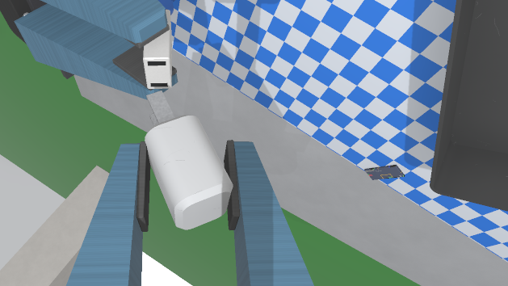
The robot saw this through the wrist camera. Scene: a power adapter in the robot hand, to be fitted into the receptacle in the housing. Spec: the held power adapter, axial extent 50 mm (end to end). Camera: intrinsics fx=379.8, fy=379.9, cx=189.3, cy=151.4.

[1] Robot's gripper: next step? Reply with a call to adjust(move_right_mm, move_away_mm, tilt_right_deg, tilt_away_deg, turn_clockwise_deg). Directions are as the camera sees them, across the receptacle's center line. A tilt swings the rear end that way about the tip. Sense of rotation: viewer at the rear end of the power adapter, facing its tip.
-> adjust(0.8, -4.6, -22, 1, 0)

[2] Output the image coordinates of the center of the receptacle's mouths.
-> (158, 74)

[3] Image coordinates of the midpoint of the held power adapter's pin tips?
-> (155, 103)

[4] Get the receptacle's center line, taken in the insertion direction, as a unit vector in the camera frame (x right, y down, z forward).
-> [-0.02, -0.86, 0.51]

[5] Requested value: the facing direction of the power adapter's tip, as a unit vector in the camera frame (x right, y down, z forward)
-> [-0.39, -0.80, 0.46]

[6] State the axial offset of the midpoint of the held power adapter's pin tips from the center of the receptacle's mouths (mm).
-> 11.1 mm

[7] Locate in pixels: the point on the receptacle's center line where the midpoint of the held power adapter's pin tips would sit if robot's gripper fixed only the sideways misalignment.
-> (157, 96)

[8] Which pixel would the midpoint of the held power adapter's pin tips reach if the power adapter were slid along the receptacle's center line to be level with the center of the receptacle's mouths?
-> (155, 82)

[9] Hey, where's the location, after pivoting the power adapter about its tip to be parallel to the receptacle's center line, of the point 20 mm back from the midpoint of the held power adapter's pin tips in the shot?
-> (153, 146)

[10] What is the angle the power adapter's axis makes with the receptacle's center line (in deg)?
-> 21.8°
